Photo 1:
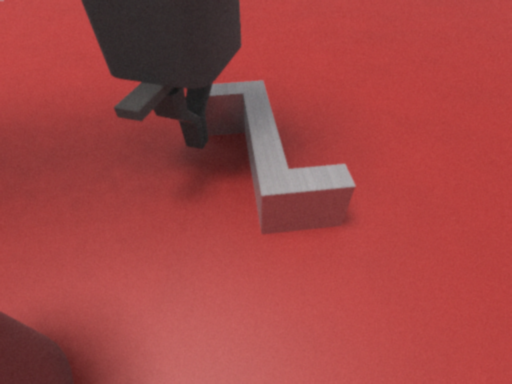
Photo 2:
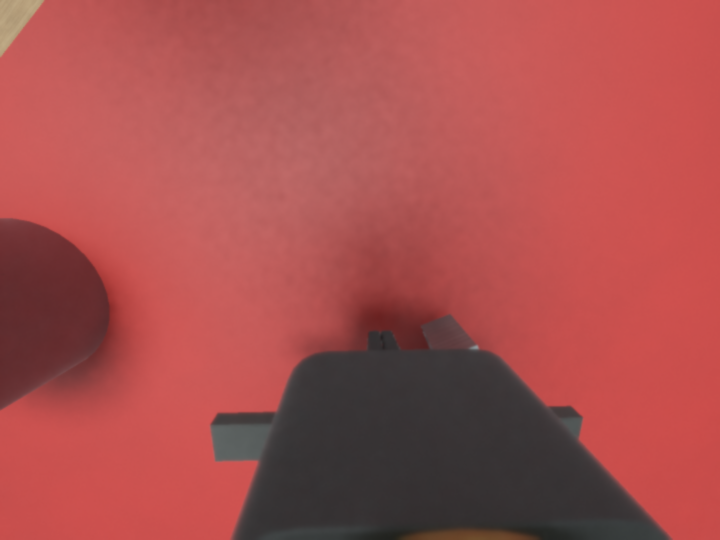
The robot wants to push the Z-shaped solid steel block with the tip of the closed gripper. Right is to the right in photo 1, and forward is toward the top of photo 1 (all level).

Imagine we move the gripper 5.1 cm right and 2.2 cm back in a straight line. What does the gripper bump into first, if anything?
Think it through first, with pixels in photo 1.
Path of the gripper's tip: (197, 142) to (271, 162)
Height above the table: 1.1 cm to 1.1 cm
After 2.9 cm, a finger hits the Z-shaped solid steel block at (247, 115).
Answer: The Z-shaped solid steel block
